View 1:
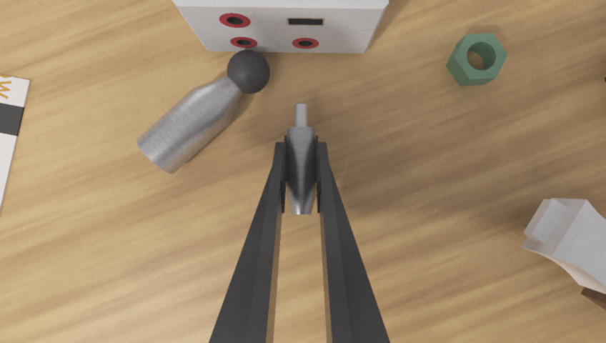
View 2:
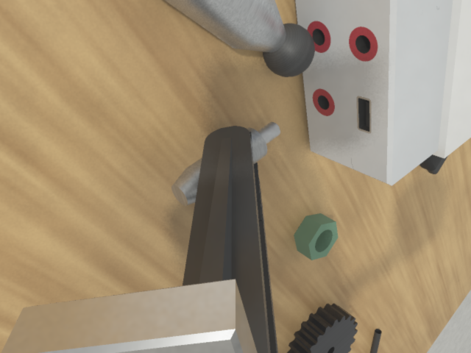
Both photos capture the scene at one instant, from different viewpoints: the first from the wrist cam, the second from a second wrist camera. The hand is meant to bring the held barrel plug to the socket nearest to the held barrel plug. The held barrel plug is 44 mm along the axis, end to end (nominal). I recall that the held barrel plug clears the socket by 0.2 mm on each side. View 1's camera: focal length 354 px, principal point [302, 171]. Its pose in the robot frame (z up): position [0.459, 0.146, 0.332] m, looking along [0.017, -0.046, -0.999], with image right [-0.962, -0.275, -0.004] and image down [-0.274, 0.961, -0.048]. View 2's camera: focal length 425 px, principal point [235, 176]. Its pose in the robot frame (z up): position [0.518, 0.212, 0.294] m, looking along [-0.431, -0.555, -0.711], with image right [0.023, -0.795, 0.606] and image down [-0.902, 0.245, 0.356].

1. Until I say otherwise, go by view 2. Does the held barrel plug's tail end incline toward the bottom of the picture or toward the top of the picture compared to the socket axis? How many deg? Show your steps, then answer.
Tip at [275, 127]
30 mm back along its center line: [214, 171]
If it were straight, that would be at [208, 166]
The difference has a component of 6.8 px toward the bottom of the picture
At about 3.1 px/mm, that's 6.8 / 3.1 = 2.2 mm
Its tail end leans asin(2.2 / 30) = 4° that way, so its tip points toward the top of the picture
Answer: 4° down

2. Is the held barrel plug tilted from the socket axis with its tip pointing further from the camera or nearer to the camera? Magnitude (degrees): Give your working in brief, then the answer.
Tip at [275, 127]
30 mm back along its center line: [214, 171]
If it were straight, that would be at [208, 166]
The difference has a component of 2.7 px nearer to the camera
At about 1.2 px/mm, that's 2.7 / 1.2 = 2.3 mm
Its tail end leans asin(2.3 / 30) = 4° that way, so its tip points further from the camera
Answer: 4° further
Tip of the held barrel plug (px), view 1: [301, 103]
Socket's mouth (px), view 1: [305, 43]
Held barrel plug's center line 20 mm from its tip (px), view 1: [301, 152]
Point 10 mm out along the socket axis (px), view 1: [305, 67]
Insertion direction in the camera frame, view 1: [0.02, -1.00, 0.05]
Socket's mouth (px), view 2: [323, 102]
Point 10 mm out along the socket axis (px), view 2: [305, 113]
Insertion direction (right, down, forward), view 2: [0.77, -0.47, 0.42]
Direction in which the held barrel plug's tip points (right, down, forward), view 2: [0.70, -0.52, 0.49]
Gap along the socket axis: 25.3 mm
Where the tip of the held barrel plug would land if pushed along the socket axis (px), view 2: [324, 99]
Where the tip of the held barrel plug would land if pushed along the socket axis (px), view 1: [302, 42]
